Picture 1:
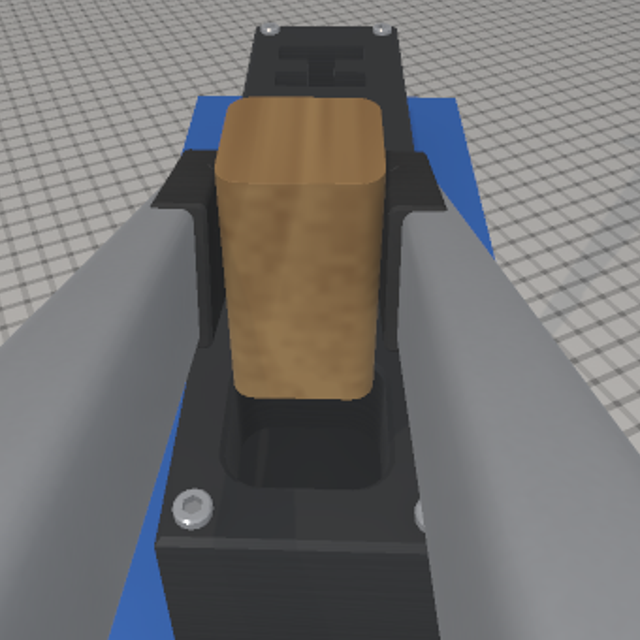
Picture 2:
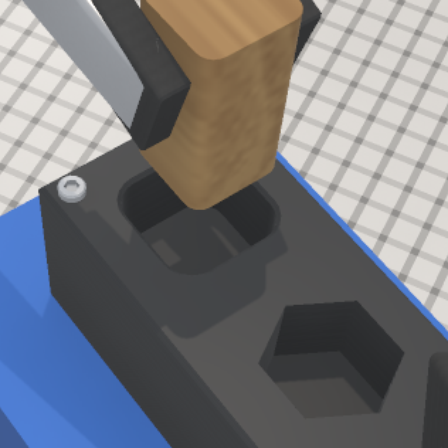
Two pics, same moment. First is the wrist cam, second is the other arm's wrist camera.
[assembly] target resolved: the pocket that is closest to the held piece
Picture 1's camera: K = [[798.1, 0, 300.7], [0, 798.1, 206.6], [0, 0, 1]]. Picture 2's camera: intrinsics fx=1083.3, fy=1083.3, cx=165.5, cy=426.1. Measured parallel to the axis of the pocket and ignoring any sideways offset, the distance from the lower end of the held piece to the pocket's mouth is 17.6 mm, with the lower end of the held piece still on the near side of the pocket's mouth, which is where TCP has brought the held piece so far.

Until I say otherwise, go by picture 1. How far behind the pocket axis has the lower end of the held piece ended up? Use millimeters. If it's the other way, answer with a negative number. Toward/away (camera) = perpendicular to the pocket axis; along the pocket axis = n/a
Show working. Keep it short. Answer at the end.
Picture 1: bottom at (304, 346), pocket at (308, 416)
Picture 2: bottom at (206, 155), pocket at (199, 207)
Let g be the gap along the axis, d the offset away from picture 1's camera, and s the offset to the right in picture 1
s ≈ -0.5 mm
In picture 1 it looks 11.2 mm out along the axis: 0.63 g + 0.78 d = 11.2
In picture 2 it looks 10.7 mm out along the axis: 0.61 g - 0.58 d - 0.54 s = 10.7
Solving: g = 17.4 mm, d = 0.3 mm
Final answer: 0.3
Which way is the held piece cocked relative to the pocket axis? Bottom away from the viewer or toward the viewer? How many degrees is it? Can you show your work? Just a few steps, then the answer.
If it were straight, the held piece would be seen about 43° from end-on
It's seen about 43° from end-on
Its rear end leans 43 - 43 = 0°
Final answer: 0°
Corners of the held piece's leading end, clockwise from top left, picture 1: (244, 299), (369, 301), (373, 400), (231, 397)
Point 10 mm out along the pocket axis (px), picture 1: (308, 378)
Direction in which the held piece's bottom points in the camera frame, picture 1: [0.01, 0.80, 0.60]
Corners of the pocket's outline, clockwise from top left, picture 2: (109, 194), (212, 137), (289, 221), (184, 283)
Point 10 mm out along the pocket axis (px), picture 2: (201, 178)
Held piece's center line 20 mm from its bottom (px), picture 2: (213, 85)
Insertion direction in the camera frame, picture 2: [-0.03, 0.43, 0.90]
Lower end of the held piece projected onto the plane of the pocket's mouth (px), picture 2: (201, 207)
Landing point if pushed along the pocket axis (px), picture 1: (305, 414)
